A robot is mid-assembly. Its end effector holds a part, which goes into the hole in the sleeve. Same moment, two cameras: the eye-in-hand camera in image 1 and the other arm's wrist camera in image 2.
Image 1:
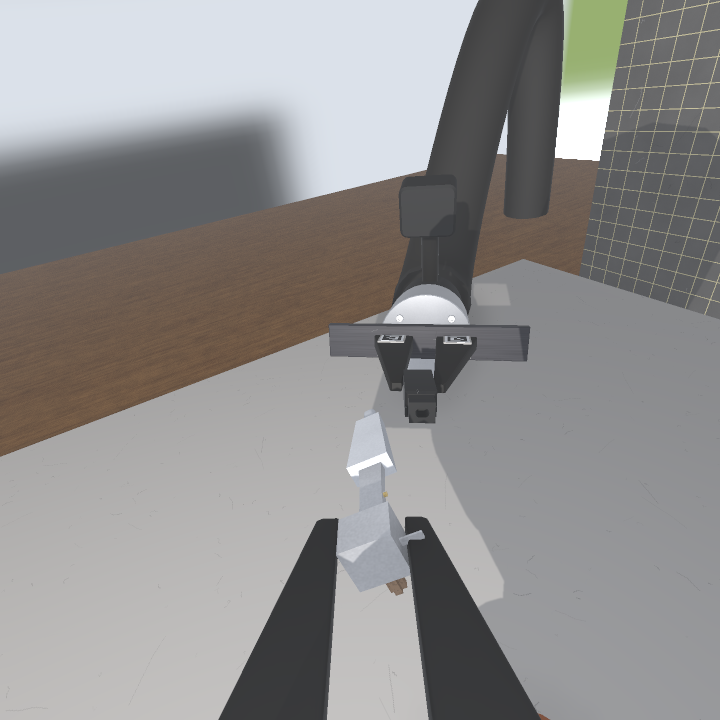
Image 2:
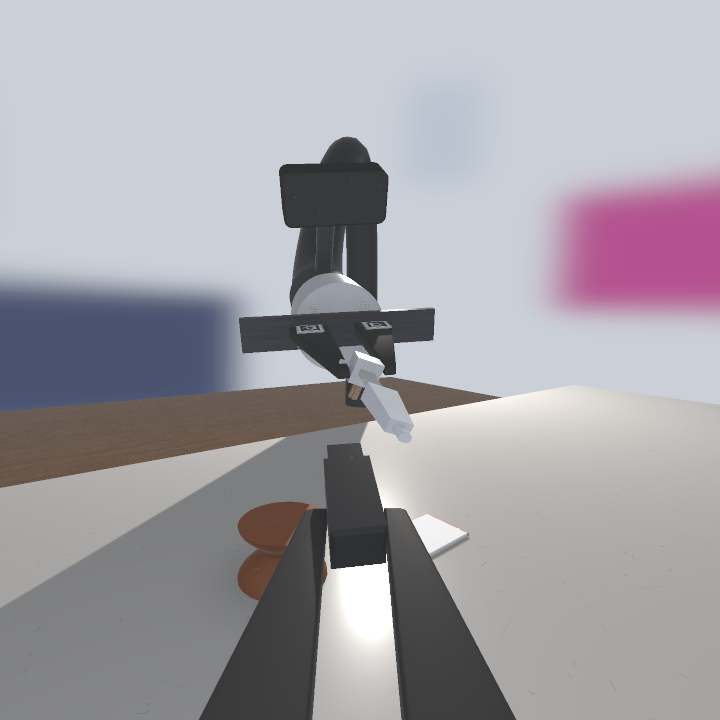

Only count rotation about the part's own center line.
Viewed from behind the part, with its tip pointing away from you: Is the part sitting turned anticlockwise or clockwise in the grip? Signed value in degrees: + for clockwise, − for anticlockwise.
-24
